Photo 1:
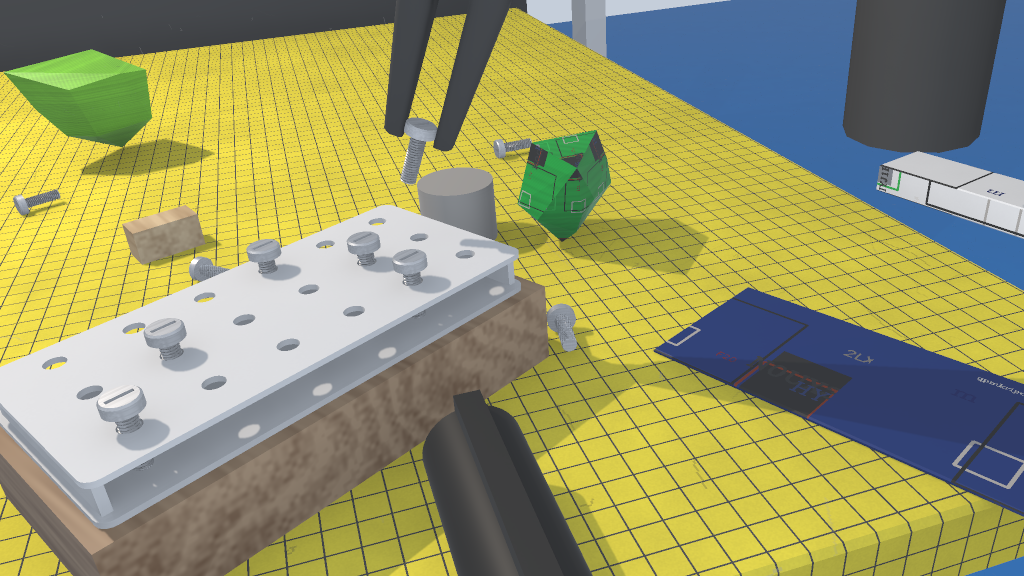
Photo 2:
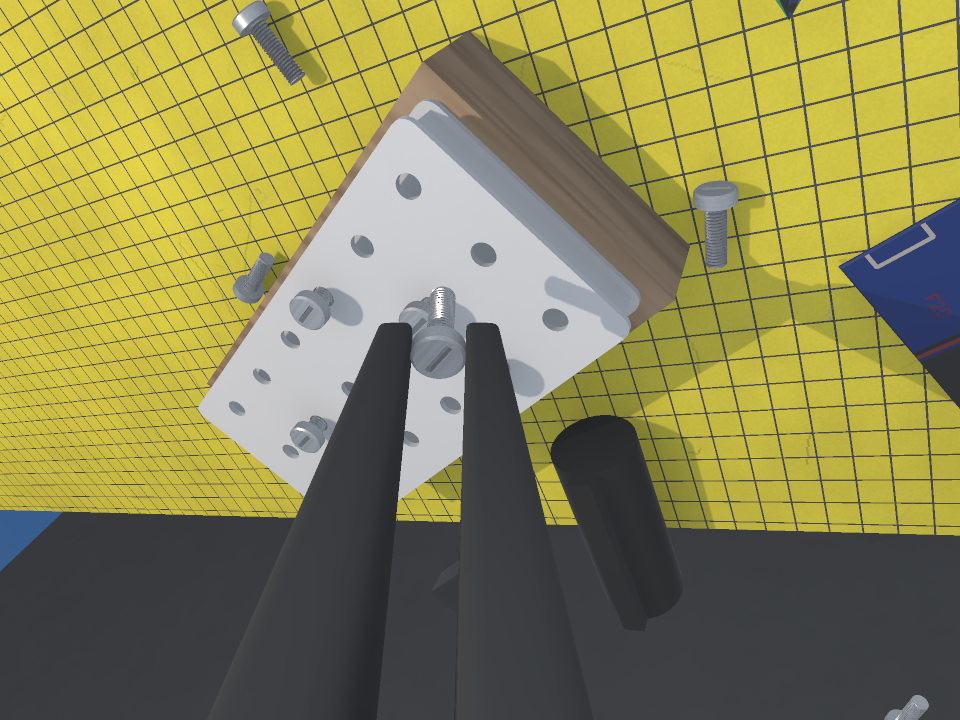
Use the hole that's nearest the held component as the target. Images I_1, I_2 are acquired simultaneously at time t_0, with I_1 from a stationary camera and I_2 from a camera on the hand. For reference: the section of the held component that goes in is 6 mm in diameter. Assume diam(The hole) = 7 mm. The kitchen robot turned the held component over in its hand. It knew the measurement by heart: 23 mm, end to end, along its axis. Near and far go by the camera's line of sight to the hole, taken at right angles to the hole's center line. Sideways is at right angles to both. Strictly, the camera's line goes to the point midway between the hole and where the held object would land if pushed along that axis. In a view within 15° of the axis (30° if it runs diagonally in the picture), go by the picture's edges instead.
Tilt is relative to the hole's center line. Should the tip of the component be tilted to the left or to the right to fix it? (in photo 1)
The tip should be tilted to the right.
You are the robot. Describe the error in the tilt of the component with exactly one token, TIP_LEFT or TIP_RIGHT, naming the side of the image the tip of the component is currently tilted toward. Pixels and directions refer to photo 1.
TIP_LEFT
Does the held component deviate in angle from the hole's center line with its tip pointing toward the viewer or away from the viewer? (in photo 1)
Away
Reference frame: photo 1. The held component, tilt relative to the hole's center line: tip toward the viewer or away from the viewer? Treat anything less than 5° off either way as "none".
Away
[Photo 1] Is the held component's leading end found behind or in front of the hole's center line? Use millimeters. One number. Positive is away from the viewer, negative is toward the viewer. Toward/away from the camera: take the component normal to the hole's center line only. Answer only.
1.2
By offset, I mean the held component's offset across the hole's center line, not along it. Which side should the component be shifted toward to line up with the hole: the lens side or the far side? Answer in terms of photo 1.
the lens side
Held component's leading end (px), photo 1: (407, 180)
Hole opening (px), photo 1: (419, 237)
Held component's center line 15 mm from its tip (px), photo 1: (417, 143)
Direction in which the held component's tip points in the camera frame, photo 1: [-0.29, 0.82, 0.49]
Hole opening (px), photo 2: (483, 254)
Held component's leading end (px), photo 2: (442, 296)
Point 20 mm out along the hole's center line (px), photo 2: (453, 296)
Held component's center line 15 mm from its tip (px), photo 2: (439, 336)
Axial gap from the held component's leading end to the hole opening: 22.3 mm
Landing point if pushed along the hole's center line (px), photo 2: (477, 250)
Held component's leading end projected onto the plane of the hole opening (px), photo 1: (415, 236)
